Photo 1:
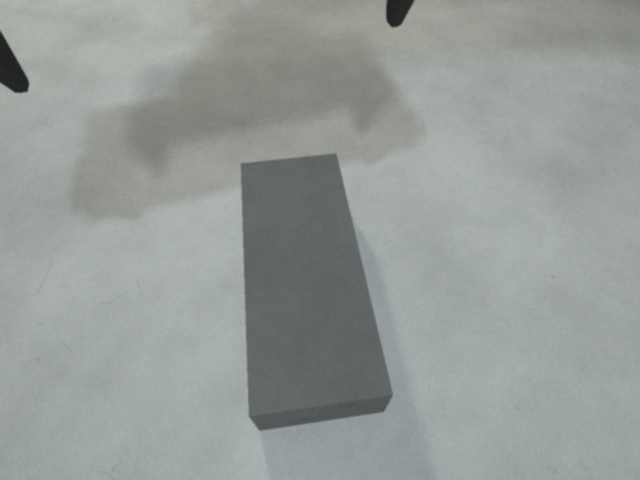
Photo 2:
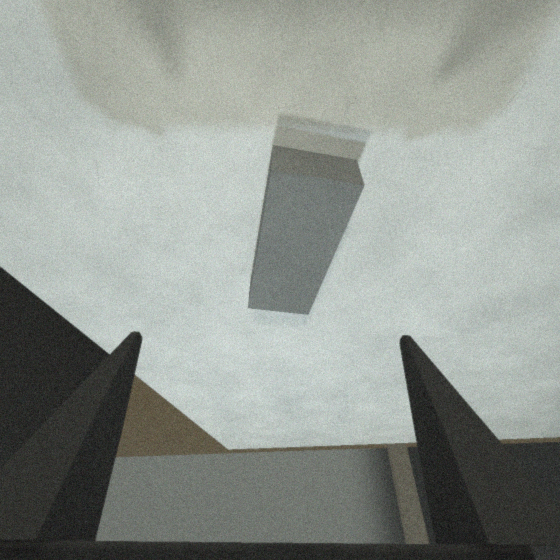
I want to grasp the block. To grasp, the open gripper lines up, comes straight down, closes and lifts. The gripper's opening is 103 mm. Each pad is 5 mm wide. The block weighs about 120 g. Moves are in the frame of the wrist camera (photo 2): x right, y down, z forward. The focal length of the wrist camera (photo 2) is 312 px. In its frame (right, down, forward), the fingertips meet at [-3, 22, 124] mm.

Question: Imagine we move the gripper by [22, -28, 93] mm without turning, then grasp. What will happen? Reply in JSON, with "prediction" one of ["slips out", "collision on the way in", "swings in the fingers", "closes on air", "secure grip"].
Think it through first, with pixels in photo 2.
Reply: Open fingertips: [232, 270] and [381, 272]
Their height above the table: 13 mm
Way in: clear.
The fingers overlap it by 11 mm from their tips.
Width at the pads: 45 mm
Once gripped, the pads press on it head-on.
Weight: about 120 g
Center of mass: [293, 245], 24 mm horizontally from the middle of where it's gripped
The pads can hold that.
Answer: {"prediction": "secure grip"}

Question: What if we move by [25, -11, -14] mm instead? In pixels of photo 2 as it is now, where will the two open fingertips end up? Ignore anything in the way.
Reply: [195, 308] and [488, 312]

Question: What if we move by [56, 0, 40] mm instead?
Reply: [281, 320] and [477, 323]

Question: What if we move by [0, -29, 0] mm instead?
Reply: [140, 261] and [400, 265]

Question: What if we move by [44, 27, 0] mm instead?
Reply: [251, 402] and [511, 406]
